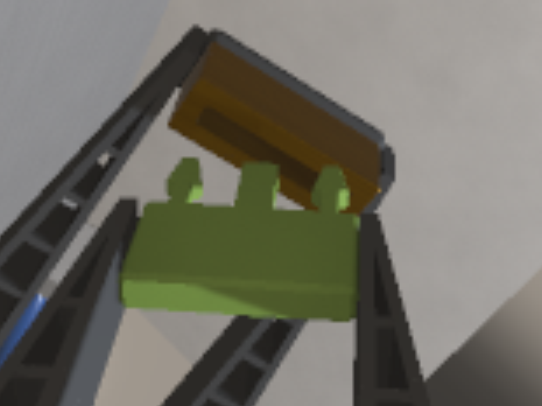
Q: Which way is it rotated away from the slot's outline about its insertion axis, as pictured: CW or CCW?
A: CCW
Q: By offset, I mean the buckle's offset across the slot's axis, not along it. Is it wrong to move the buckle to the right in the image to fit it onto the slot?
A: No
